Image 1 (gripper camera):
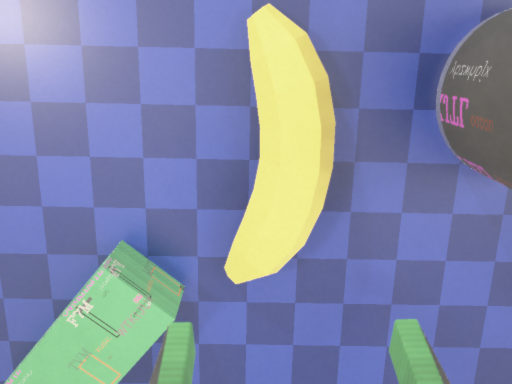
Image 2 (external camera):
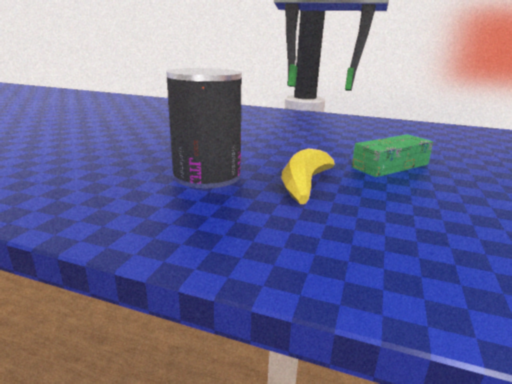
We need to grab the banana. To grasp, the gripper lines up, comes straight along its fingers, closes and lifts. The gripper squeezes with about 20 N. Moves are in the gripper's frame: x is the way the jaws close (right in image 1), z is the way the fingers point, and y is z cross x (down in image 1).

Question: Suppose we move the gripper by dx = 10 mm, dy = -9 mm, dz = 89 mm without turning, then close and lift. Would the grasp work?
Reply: Yes
